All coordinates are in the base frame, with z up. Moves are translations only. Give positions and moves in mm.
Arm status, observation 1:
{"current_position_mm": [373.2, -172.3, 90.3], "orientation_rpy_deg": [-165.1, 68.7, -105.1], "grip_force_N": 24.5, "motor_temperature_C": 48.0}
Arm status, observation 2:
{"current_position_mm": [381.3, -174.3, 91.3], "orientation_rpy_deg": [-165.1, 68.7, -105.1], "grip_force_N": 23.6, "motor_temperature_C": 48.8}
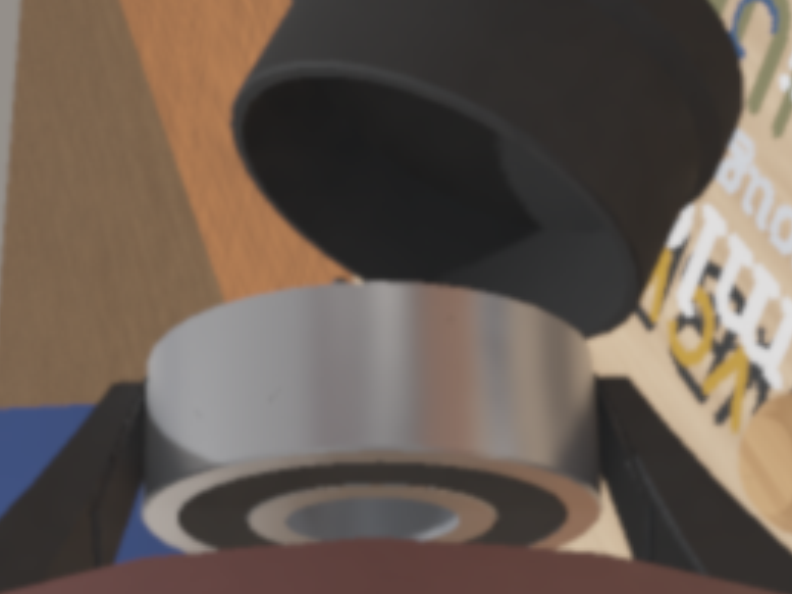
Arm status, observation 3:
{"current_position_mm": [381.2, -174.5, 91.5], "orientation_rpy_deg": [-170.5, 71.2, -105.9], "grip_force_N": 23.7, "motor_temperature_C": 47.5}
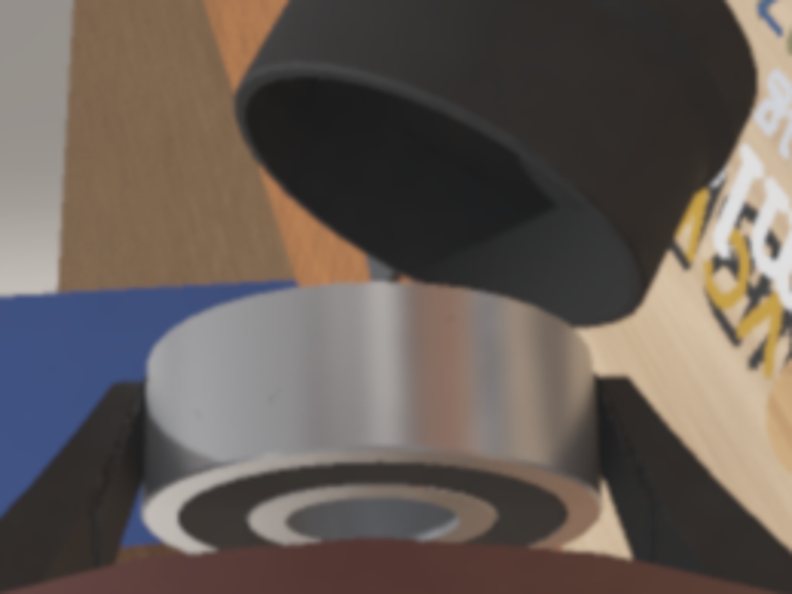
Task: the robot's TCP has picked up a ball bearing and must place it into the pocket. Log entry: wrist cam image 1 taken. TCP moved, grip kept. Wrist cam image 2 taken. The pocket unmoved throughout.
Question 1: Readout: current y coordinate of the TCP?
-174.5

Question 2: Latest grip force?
23.7 N

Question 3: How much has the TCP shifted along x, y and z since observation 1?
[8.0, -2.2, 1.2]
